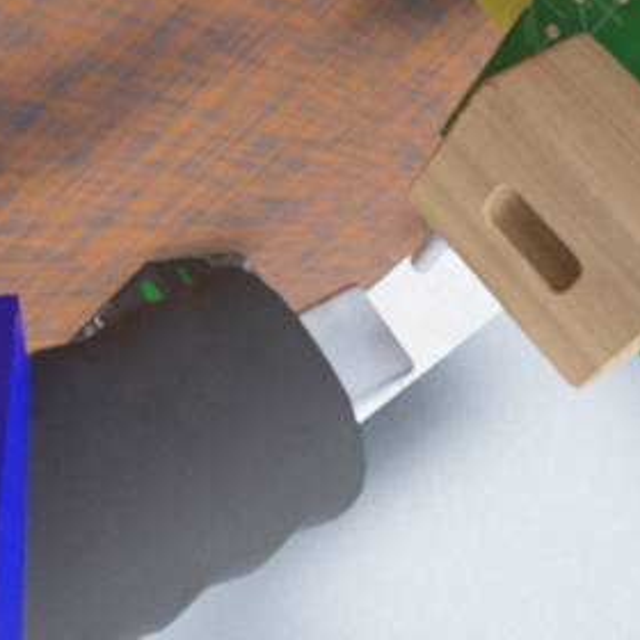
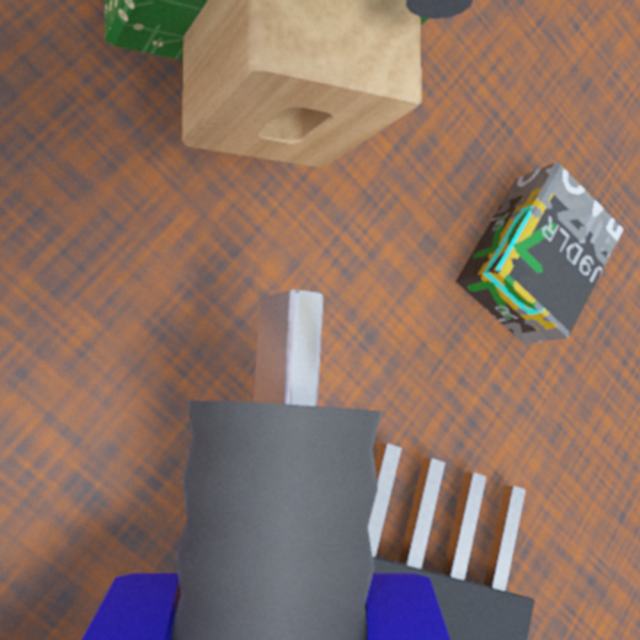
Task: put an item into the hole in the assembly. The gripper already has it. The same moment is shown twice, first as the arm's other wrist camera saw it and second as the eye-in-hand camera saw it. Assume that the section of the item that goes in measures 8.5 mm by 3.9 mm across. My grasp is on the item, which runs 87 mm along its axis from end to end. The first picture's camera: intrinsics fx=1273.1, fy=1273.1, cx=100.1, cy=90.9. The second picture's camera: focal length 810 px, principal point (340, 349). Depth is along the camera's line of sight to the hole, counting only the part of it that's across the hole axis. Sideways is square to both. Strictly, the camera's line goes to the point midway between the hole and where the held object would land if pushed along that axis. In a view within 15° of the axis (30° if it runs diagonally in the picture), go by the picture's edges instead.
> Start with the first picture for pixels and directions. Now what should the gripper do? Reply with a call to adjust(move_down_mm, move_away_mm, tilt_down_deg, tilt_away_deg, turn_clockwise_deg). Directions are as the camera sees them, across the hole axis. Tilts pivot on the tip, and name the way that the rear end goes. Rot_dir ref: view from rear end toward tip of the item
adjust(0.1, 0.3, 2, 3, -4)
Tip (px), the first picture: (376, 333)
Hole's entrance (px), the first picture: (531, 239)
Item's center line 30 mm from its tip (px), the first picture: (60, 507)
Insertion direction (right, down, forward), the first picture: [0.81, -0.35, 0.47]
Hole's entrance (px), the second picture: (294, 126)
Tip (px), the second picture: (291, 296)
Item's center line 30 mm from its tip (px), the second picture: (273, 583)
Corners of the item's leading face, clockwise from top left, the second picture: (259, 298), (293, 289), (325, 294), (289, 302)
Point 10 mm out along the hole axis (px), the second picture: (294, 216)
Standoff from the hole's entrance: 18.8 mm
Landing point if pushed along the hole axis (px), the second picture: (291, 125)
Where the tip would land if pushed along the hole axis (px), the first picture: (532, 237)

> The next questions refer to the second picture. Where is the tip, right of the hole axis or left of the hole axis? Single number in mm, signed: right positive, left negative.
-0.3
